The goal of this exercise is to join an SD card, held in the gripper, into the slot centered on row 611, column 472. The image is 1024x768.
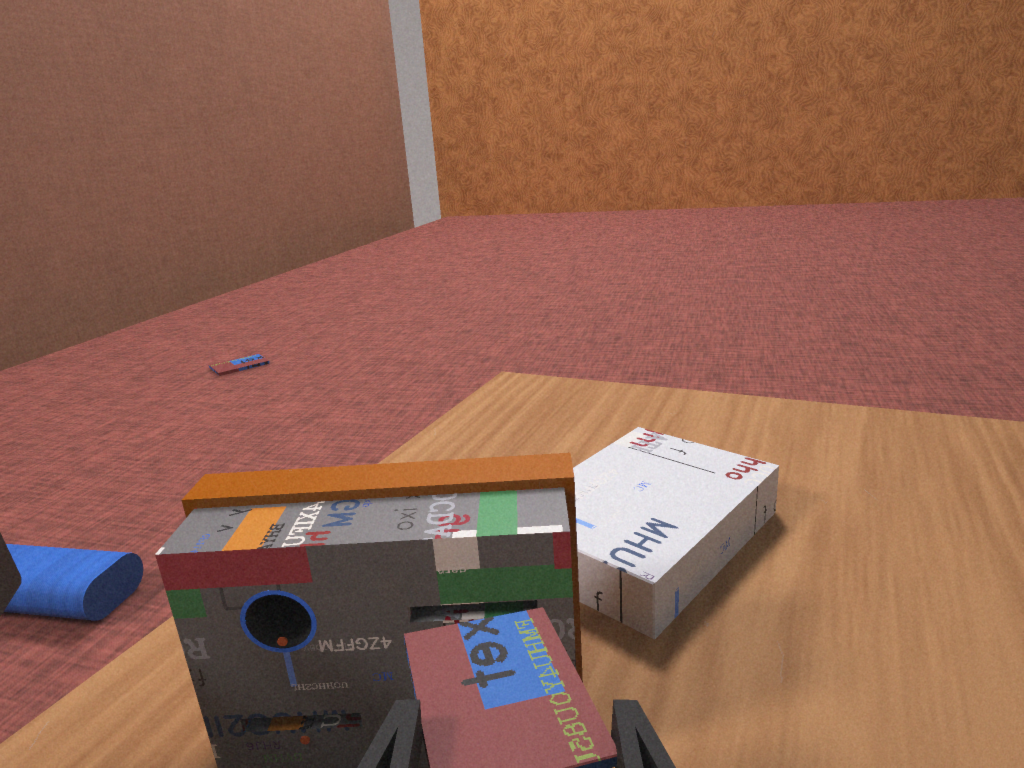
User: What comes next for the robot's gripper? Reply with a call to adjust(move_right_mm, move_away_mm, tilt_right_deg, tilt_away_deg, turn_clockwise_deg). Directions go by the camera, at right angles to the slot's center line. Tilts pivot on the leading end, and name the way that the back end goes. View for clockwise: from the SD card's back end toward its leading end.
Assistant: adjust(-0.7, 10.6, -16, 4, -4)

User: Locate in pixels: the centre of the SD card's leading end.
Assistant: x=475, y=624

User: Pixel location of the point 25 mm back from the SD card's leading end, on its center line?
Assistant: x=516, y=740

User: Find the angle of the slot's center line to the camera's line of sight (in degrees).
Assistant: 39°

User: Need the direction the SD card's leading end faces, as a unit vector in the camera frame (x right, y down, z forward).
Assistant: [-0.28, -0.28, 0.92]

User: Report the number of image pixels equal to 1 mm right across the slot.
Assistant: 5.1

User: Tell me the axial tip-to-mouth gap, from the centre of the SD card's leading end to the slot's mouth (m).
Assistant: 0.0162 m

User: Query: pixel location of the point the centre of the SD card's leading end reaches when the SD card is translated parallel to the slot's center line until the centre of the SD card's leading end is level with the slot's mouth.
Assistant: x=480, y=566

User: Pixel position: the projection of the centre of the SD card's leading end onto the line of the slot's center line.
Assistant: x=467, y=673
